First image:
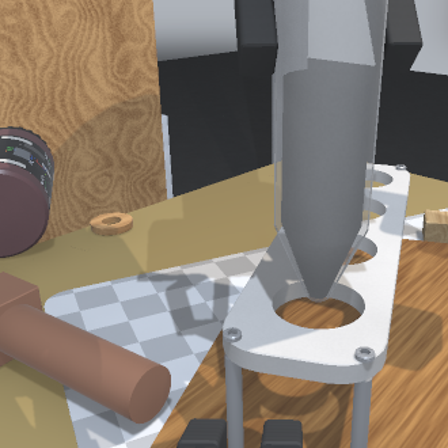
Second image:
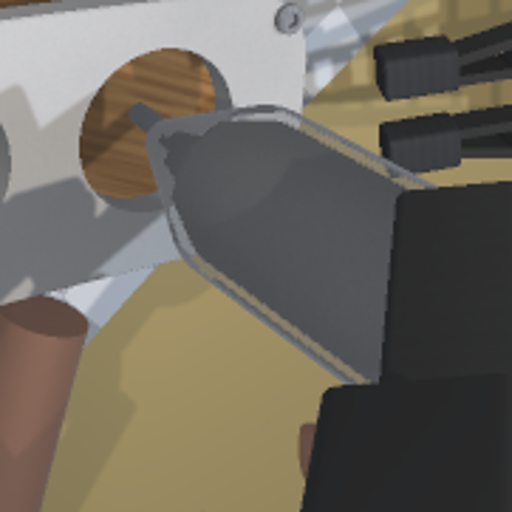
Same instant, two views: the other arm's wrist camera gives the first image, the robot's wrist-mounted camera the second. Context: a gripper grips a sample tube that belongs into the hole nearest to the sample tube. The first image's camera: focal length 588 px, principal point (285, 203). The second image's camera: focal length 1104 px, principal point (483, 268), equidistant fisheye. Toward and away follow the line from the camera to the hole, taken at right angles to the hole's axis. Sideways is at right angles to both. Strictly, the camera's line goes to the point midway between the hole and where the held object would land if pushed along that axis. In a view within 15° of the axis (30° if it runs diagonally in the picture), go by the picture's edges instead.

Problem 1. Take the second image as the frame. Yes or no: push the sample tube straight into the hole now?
No. Swing the sample tube's back end 3° down in the image, pivoting on its tip. Then guide it straight in.
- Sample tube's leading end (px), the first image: (317, 295)
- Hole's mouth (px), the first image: (318, 302)
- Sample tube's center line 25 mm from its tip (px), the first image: (321, 226)
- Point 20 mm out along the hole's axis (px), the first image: (320, 247)
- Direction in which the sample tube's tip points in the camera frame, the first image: [-0.02, 0.91, 0.42]
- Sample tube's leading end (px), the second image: (163, 139)
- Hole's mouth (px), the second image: (158, 132)
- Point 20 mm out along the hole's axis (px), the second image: (216, 176)
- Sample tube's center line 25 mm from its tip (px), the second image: (246, 192)
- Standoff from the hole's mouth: 2.5 mm
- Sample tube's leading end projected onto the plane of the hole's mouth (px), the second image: (157, 134)
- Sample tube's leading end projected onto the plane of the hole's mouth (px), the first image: (317, 302)
